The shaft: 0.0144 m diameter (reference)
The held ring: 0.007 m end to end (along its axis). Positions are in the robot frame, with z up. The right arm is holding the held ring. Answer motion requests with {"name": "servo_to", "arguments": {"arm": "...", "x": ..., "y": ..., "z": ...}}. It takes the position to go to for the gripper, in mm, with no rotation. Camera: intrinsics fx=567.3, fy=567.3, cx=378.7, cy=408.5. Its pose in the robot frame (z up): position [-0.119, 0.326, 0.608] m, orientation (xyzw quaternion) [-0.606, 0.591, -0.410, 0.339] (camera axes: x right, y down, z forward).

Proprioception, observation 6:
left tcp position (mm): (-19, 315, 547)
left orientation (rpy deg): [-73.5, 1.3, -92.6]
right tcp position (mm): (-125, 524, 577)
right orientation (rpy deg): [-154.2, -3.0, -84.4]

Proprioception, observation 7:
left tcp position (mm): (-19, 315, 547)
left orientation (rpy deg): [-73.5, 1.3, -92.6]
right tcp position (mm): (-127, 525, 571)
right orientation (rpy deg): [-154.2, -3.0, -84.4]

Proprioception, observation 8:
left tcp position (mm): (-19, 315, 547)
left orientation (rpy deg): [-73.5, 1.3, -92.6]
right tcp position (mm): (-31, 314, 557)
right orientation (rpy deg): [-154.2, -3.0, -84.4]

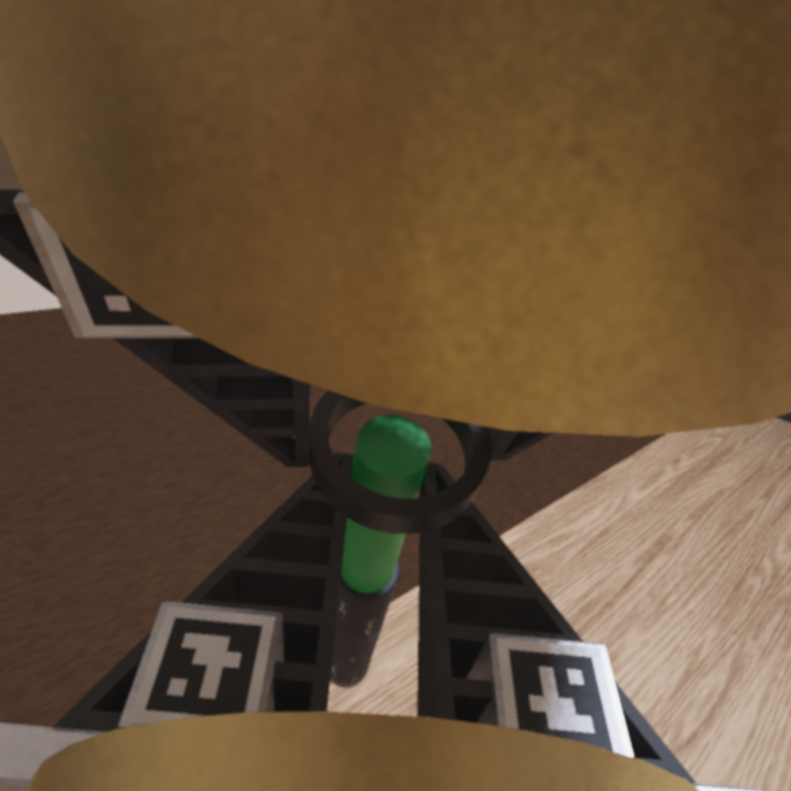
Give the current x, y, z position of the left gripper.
(-19, 315, 547)
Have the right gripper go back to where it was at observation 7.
{"name": "servo_to", "arguments": {"arm": "right", "x": -127, "y": 525, "z": 571}}
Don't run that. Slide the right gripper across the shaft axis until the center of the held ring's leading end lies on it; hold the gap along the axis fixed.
{"name": "servo_to", "arguments": {"arm": "right", "x": -28, "y": 314, "z": 558}}
